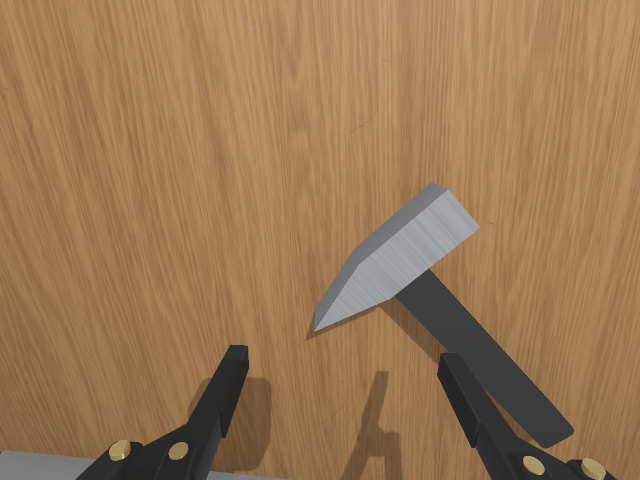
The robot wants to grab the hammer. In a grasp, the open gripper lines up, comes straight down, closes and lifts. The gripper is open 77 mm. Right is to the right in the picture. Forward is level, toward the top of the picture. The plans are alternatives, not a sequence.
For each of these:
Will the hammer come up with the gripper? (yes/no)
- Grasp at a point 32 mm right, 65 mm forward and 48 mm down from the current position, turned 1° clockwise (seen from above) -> no
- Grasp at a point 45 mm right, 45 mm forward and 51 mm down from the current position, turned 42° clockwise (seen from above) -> yes
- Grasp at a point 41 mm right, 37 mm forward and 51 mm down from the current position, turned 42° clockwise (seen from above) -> yes
